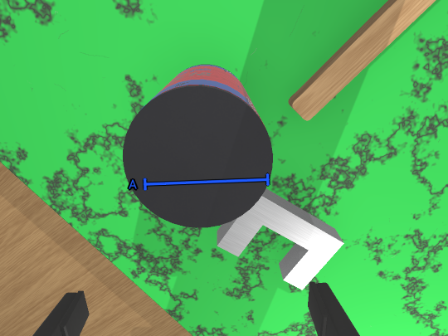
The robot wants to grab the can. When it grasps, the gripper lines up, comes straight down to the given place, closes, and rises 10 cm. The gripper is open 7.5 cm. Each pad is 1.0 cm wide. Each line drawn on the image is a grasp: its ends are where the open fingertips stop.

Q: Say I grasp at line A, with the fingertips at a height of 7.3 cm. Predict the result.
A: It slips out of the fingers as they lift.
